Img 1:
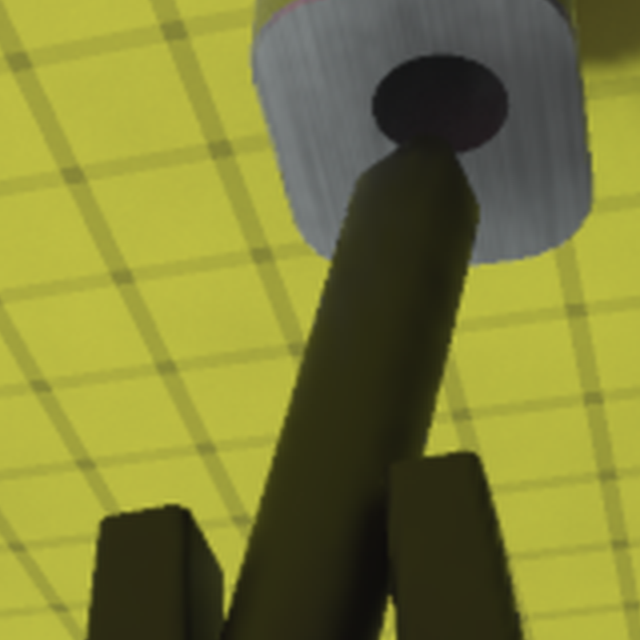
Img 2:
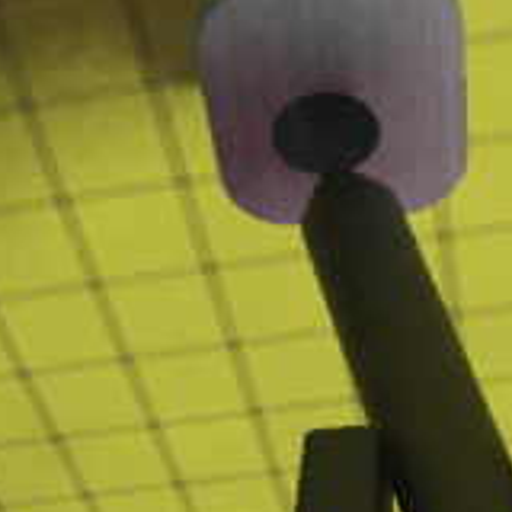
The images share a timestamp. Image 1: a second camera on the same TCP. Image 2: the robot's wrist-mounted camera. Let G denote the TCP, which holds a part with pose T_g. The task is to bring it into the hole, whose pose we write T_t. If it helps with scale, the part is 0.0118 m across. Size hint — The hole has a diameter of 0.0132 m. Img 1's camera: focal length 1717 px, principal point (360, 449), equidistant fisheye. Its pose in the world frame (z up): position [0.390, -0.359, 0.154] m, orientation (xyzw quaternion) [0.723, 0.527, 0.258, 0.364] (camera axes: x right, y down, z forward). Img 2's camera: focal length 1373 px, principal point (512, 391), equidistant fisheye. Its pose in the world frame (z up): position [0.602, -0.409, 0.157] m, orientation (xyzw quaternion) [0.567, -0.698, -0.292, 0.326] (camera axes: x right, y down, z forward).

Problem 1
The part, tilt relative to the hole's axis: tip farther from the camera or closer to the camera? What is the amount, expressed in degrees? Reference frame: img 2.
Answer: farther, 2°
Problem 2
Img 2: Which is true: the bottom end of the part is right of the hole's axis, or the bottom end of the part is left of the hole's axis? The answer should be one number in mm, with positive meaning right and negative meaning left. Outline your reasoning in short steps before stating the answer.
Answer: Tip at (335, 180), hole at (325, 134)
Gap along the axis ≈ 7.2 mm
Pushed straight in, it lands at (333, 140)
Its miss has a component of 7.7 px right
Scale that way ≈ 8.28 px/mm
Offset = 7.7 / 8.28 = 0.9 mm
Final answer: +0.9
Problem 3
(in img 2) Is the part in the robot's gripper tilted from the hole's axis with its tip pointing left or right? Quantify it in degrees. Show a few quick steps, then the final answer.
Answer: Tip at (335, 180)
30 mm back along its center line: (407, 363)
If it were straight, that would be at (347, 378)
The difference has a component of 60.7 px right
At about 9.74 px/mm, that's 60.7 / 9.74 = 6.2 mm
Its rear end leans asin(6.2 / 30) = 12° that way, so its tip points left
Final answer: left, 12°
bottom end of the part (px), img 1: (431, 150)
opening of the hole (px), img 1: (440, 106)
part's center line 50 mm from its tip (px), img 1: (305, 619)
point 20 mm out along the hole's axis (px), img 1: (444, 257)
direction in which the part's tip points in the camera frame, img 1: [0.21, -0.81, 0.54]
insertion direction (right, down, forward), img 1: [0.01, -0.80, 0.60]
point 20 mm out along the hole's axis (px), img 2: (331, 252)
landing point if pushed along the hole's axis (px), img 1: (429, 99)
